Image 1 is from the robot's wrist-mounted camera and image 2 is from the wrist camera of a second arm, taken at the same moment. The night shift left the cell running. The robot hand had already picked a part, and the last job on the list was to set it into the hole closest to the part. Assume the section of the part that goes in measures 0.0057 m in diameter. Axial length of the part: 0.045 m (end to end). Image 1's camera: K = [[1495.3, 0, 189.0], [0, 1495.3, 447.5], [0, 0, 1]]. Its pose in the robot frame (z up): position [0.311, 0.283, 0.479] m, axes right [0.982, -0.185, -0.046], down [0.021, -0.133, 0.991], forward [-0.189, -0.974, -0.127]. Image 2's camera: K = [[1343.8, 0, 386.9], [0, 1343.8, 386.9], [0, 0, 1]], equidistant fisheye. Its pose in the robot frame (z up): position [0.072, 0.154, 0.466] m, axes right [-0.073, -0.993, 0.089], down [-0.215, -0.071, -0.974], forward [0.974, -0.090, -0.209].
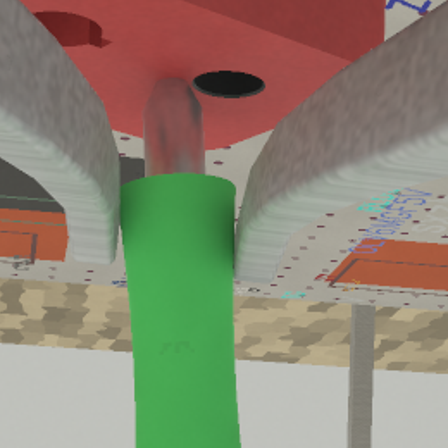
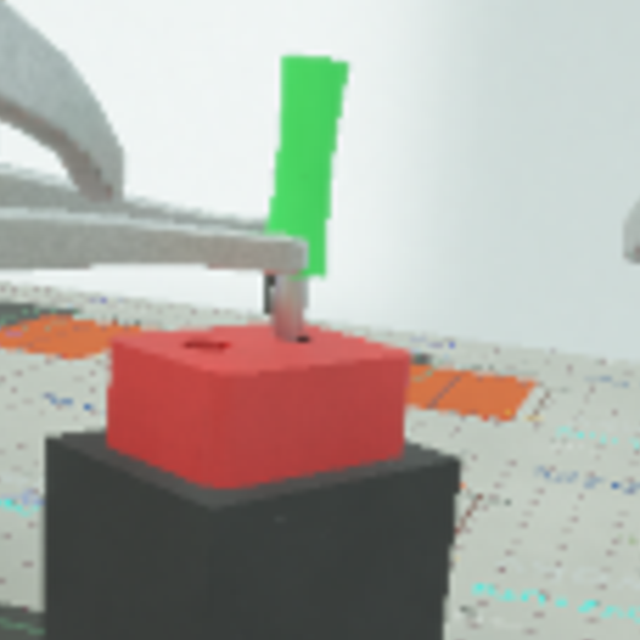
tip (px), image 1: (171, 83)
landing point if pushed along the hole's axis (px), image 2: (285, 342)
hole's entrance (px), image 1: (228, 84)
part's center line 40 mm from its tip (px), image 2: (312, 89)
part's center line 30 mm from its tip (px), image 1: (185, 399)

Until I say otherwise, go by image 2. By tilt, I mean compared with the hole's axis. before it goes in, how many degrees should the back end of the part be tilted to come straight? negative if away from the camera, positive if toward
+5°
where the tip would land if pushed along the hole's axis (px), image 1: (171, 80)
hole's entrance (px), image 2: (294, 337)
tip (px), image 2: (286, 340)
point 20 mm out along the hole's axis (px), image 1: (219, 292)
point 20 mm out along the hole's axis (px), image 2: (304, 214)
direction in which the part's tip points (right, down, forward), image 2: [-0.11, 0.99, 0.12]

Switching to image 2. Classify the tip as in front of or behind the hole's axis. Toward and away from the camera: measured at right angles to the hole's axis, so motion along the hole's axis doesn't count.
in front

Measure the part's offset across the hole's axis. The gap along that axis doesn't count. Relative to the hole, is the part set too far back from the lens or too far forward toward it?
Too far forward toward the lens, 5 mm.
